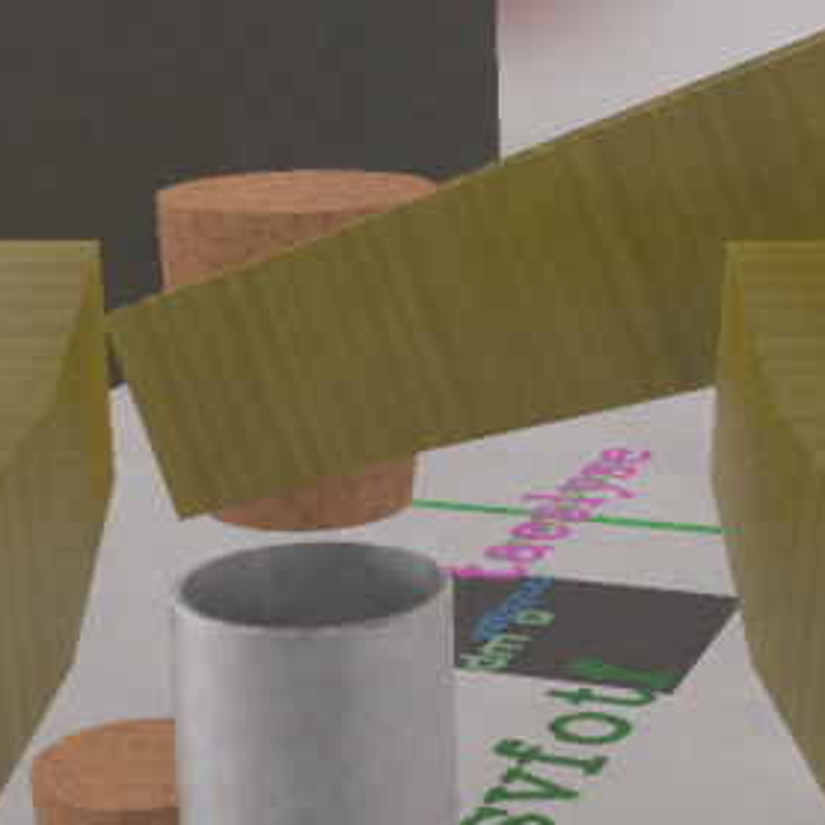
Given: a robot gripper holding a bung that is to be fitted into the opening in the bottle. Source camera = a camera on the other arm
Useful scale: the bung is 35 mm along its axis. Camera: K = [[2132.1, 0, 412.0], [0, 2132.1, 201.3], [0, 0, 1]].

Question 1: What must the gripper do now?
It's lined up and straight, so guide it straight in.
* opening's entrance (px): [310, 582]
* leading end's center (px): [307, 500]
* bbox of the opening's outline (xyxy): [180, 542, 439, 627]
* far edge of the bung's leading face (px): [306, 471]
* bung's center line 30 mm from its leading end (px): [298, 236]
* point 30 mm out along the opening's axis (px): [300, 321]
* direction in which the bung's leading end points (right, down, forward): [0.02, 0.99, 0.15]
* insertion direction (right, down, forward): [0.03, 0.99, 0.15]

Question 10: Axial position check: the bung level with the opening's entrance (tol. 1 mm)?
no
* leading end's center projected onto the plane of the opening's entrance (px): [310, 582]
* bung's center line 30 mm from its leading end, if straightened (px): [297, 236]
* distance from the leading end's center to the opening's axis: 0.0 mm
